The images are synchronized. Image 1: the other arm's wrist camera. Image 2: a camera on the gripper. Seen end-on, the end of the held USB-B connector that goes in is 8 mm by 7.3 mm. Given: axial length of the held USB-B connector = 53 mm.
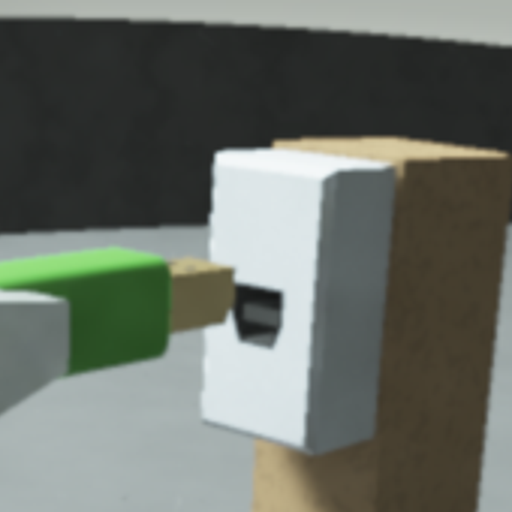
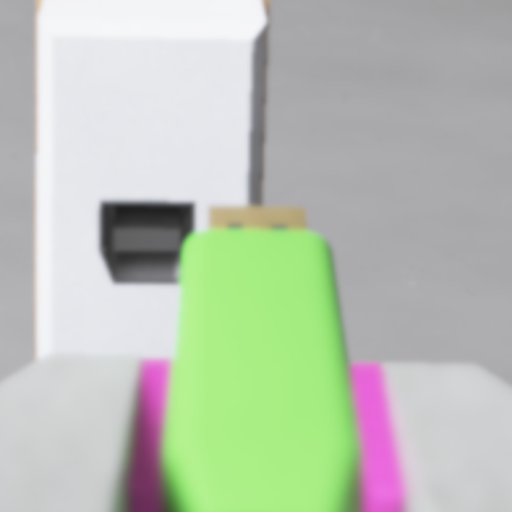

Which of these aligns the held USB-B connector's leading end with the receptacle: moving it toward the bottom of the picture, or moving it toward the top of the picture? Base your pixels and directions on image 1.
down

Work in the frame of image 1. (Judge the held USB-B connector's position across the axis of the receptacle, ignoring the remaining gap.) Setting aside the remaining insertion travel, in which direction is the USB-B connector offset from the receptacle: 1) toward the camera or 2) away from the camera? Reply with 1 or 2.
1

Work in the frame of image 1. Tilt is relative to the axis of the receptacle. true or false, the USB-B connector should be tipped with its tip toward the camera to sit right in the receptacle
false

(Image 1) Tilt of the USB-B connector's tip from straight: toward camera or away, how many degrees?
Toward, 2.3°
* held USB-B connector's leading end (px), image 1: (212, 291)
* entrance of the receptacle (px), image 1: (257, 315)
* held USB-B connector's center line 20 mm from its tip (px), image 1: (86, 310)
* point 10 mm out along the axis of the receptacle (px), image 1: (208, 325)
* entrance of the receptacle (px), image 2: (146, 242)
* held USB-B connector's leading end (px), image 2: (254, 246)
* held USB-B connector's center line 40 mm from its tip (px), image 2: (260, 471)
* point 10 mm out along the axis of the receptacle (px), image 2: (145, 281)
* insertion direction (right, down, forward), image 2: [-0.05, -0.24, 0.97]
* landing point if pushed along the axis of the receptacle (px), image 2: (244, 173)
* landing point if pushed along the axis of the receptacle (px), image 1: (312, 275)

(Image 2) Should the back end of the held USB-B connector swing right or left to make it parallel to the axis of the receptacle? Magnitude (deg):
right, 2.4°

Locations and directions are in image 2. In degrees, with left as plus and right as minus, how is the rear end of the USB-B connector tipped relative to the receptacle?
+2.4°
